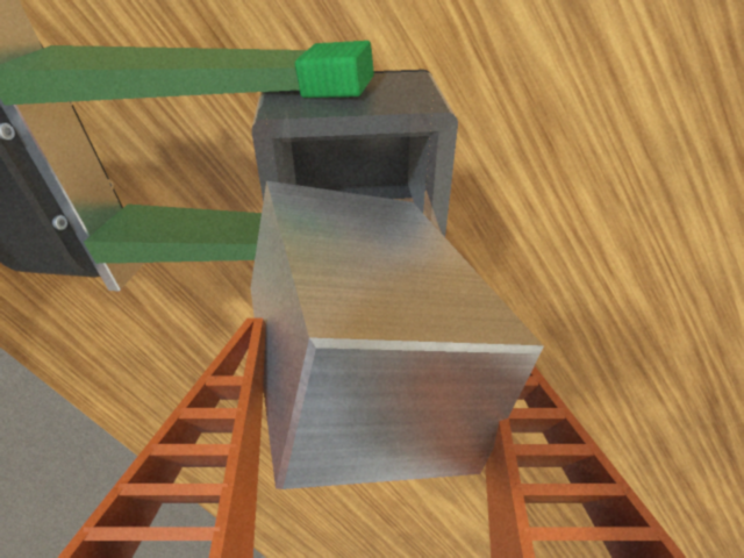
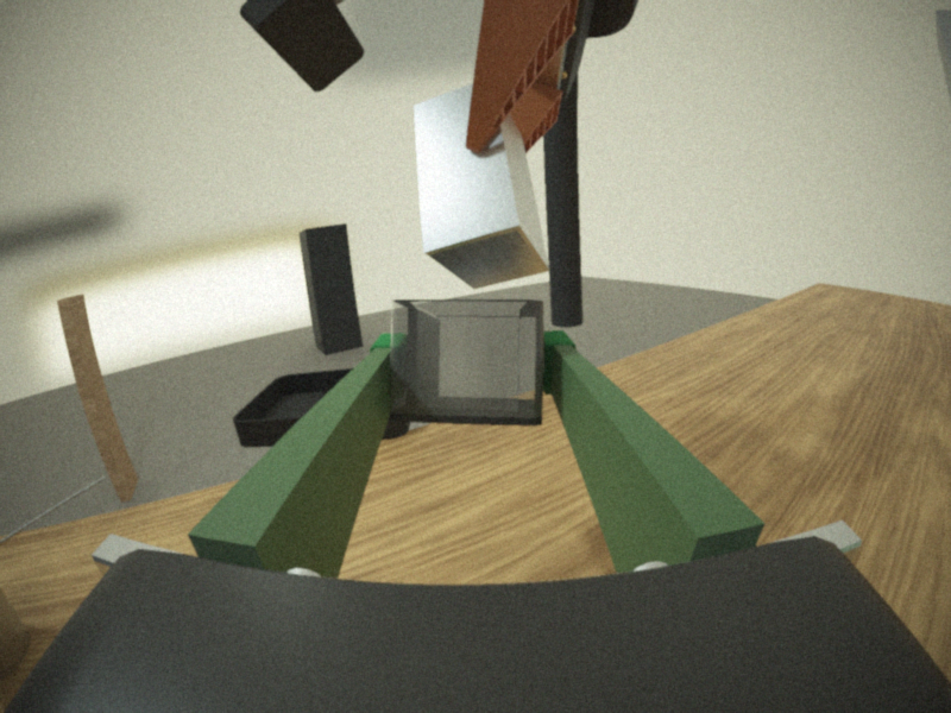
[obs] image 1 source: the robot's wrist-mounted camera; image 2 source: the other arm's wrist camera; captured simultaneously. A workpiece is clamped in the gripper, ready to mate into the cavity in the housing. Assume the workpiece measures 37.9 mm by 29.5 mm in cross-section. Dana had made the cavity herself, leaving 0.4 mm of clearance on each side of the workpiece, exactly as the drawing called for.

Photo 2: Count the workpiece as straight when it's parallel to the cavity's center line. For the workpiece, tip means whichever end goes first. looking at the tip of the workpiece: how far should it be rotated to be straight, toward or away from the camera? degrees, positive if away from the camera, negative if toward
+11.2°
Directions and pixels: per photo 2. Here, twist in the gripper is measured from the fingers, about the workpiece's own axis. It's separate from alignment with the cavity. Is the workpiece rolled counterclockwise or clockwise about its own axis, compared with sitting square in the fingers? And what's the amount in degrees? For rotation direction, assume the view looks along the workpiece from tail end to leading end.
Clockwise, 14.4°
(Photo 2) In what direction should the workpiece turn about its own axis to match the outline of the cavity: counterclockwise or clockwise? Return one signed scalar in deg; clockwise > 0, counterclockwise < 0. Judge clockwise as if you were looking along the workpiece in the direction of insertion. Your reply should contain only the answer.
-16.2
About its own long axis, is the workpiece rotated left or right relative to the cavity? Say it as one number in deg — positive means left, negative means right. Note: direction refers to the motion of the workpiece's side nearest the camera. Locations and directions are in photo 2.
+16.2
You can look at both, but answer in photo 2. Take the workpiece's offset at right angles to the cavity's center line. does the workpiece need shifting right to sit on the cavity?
no
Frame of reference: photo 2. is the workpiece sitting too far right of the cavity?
yes
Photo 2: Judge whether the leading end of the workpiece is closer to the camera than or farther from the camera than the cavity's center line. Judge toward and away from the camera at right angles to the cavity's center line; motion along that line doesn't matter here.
Closer
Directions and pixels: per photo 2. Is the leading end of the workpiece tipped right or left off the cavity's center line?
Right
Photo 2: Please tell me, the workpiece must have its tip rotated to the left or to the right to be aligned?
To the left.
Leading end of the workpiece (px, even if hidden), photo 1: x=330, y=243
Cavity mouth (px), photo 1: x=358, y=193
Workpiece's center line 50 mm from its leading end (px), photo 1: x=387, y=366
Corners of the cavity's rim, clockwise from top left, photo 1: x=281, y=145, x=430, y=139, x=423, y=234, x=293, y=241
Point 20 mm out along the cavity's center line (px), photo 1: x=363, y=234
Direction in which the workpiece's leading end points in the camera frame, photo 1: [-0.27, -0.50, 0.82]
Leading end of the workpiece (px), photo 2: x=492, y=263
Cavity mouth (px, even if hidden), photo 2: x=474, y=309
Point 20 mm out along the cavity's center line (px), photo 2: x=475, y=252
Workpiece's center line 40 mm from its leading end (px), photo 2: x=478, y=164
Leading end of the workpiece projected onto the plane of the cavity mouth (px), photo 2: x=492, y=306
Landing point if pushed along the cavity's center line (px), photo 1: x=329, y=214
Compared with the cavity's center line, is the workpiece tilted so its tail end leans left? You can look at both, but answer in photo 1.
No
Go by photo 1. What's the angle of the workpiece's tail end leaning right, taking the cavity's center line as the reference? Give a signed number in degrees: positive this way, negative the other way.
+10.7
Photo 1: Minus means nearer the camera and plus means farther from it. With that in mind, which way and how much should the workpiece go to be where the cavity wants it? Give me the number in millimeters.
-6.1 mm
